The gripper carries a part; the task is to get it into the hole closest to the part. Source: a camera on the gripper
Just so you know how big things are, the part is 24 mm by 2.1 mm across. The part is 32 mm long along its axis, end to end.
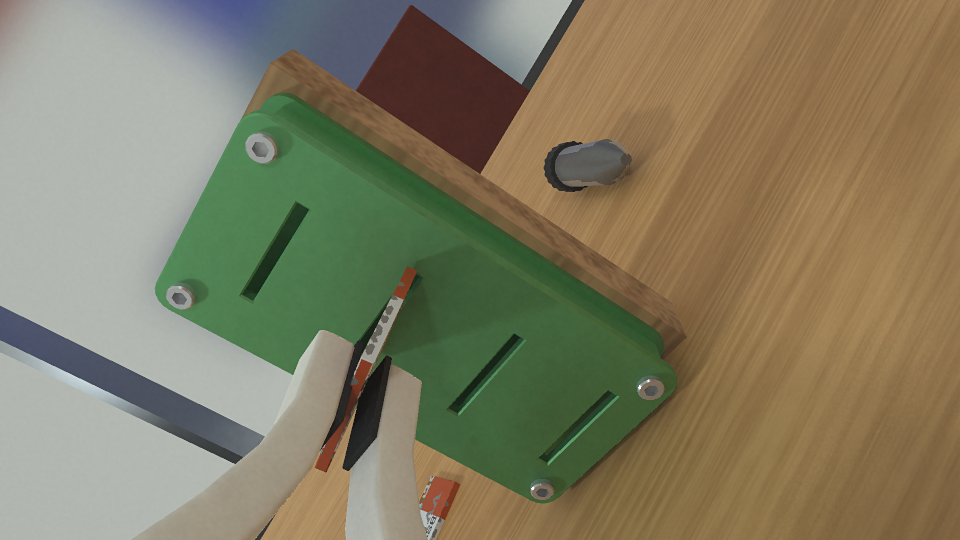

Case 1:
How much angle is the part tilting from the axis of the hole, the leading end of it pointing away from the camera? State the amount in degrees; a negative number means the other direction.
+1.8

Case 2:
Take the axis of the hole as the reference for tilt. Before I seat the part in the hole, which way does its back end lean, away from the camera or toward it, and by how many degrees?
Toward the camera, by 1.8 degrees.

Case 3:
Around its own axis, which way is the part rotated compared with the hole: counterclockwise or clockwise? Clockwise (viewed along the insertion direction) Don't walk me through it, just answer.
Counterclockwise

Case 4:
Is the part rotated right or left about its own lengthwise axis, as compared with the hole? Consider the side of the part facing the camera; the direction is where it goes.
Left

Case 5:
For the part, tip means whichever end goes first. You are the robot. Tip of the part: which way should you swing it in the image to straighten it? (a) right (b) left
b

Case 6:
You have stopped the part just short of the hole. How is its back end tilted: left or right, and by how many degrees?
Left, 5.4°

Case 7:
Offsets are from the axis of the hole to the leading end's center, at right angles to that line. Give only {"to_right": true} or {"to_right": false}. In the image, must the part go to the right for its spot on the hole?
{"to_right": false}

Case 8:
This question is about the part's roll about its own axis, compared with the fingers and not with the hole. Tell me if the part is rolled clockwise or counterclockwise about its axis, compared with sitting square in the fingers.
Counterclockwise

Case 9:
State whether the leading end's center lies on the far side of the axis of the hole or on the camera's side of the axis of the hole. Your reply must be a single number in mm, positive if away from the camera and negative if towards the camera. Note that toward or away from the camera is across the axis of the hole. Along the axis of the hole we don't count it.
-2

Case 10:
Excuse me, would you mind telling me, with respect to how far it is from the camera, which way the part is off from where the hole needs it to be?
Too near the camera

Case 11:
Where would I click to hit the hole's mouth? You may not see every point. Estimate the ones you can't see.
[384, 318]

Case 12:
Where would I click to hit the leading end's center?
[391, 316]

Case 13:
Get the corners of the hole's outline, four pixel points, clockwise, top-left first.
[411, 272], [421, 278], [359, 361], [349, 355]

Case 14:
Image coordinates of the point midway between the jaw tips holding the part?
[363, 364]

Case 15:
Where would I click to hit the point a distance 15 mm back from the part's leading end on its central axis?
[371, 358]

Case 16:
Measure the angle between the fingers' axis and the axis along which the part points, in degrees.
7.9

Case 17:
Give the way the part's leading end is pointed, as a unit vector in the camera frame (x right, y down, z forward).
[0.11, -0.42, 0.90]

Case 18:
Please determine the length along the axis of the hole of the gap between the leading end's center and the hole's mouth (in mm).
1

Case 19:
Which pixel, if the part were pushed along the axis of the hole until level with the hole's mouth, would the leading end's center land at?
[392, 313]
